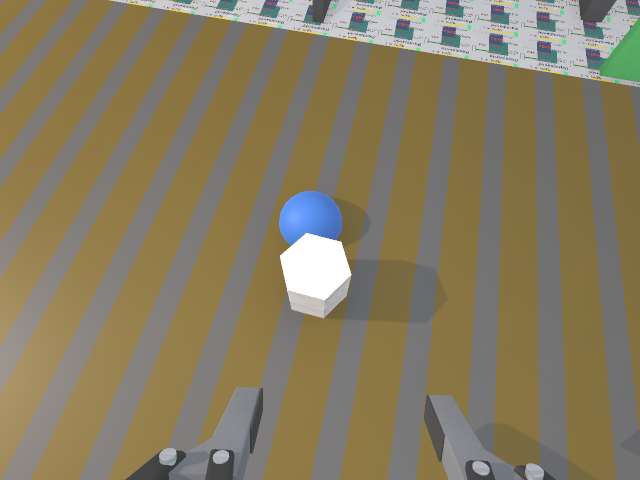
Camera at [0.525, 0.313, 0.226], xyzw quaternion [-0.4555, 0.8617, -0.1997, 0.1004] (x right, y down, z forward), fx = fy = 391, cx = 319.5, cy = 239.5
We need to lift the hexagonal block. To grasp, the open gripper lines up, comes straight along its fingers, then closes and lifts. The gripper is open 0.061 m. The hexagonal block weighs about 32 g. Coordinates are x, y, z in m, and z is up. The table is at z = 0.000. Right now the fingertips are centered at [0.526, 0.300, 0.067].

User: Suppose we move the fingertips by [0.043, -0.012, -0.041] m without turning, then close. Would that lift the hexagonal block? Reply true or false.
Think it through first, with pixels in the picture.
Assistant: Open fingertips: [250, 316] and [368, 321]
Their height above the table: 0.026 m
Way in: clear.
Between the pads: nothing. They close 0.004 m to the side of it.
Answer: false
